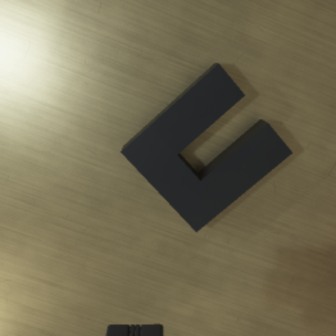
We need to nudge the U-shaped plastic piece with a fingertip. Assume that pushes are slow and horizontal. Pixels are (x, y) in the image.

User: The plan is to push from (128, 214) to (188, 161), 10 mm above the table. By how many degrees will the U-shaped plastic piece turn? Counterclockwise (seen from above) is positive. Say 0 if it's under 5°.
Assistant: 0
